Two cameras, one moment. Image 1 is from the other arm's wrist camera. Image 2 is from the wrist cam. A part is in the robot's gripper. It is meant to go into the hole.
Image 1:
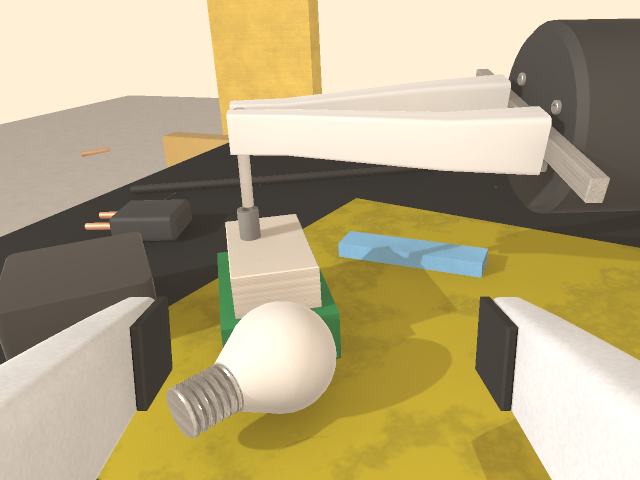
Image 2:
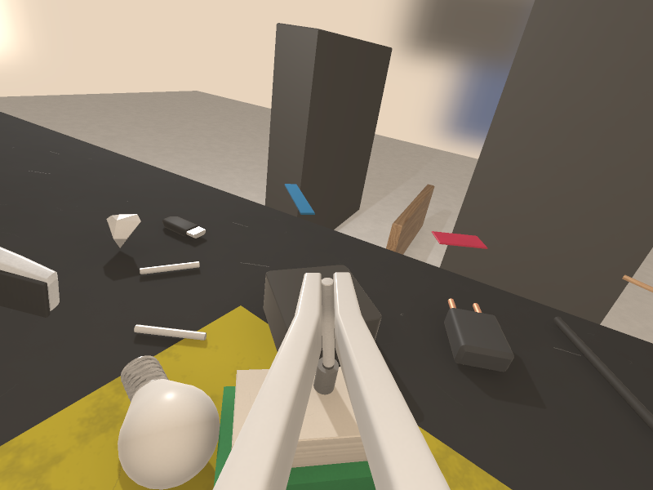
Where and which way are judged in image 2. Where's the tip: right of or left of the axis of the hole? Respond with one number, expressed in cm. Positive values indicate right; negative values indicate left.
0.01

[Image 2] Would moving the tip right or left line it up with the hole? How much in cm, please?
left, 0.01 cm

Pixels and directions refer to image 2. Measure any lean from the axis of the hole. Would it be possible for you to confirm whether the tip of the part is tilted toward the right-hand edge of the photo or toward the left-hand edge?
It is tilted toward the right-hand edge.

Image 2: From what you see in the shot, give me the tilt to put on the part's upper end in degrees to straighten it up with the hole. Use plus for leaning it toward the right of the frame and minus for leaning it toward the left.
9°

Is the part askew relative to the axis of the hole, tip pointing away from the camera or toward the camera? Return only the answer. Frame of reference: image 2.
away

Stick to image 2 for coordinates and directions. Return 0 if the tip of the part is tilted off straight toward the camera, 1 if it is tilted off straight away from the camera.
1
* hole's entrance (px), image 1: (247, 209)
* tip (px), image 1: (248, 205)
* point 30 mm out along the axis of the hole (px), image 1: (239, 137)
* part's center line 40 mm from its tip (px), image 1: (239, 111)
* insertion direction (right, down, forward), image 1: [0.05, 0.91, 0.41]
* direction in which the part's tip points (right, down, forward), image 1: [0.01, 0.84, 0.54]
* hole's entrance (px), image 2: (328, 364)
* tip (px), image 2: (328, 363)
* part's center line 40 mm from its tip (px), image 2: (327, 283)
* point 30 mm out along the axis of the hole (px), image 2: (340, 307)
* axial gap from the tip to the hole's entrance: 0.16 cm
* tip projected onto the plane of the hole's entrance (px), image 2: (328, 365)
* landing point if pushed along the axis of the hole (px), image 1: (248, 209)

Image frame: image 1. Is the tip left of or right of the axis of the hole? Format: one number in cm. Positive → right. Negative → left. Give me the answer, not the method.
0.05
